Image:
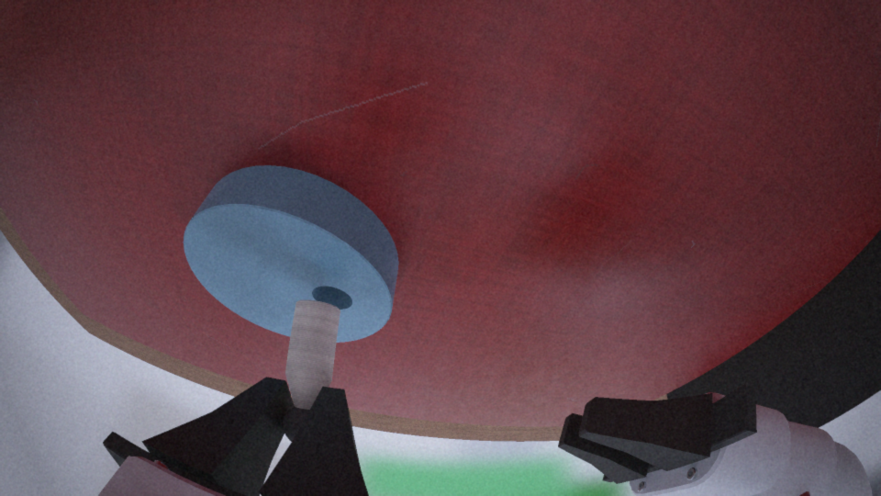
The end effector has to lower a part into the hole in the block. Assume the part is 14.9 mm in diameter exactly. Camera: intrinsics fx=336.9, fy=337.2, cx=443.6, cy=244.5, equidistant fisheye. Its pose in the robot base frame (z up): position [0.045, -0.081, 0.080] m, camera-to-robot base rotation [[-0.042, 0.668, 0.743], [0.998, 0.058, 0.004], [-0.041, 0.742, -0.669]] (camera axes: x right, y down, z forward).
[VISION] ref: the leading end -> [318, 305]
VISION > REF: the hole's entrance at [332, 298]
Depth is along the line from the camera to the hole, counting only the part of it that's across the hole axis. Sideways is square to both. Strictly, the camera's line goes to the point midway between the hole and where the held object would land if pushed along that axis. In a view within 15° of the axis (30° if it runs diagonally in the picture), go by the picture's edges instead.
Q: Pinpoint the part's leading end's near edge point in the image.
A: [320, 301]
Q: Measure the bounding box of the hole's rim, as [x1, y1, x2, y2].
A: [312, 286, 352, 309]
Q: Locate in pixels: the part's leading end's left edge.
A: [297, 301]
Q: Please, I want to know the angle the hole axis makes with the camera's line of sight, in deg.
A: 60
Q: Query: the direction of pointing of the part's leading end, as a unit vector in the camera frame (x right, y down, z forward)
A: [0.05, -0.91, 0.42]
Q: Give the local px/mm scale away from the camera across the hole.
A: 1.4
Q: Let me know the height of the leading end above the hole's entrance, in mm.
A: 9
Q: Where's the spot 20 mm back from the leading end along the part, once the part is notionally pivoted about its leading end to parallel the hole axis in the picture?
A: [303, 362]
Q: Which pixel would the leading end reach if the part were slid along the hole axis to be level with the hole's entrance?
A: [324, 284]
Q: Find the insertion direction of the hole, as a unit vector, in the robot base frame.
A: [0.00, 0.00, -1.00]
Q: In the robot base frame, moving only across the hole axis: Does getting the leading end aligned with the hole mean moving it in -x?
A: No
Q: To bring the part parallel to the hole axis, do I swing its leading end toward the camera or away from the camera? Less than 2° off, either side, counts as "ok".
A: Away
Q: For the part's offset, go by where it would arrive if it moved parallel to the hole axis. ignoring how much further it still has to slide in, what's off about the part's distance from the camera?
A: it's too close
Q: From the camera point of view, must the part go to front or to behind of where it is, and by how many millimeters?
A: To behind, 7 mm
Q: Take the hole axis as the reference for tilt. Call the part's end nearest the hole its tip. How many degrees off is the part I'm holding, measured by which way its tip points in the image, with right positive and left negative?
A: -6°
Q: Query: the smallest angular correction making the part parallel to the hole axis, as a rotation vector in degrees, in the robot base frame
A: [0, -17, 0]
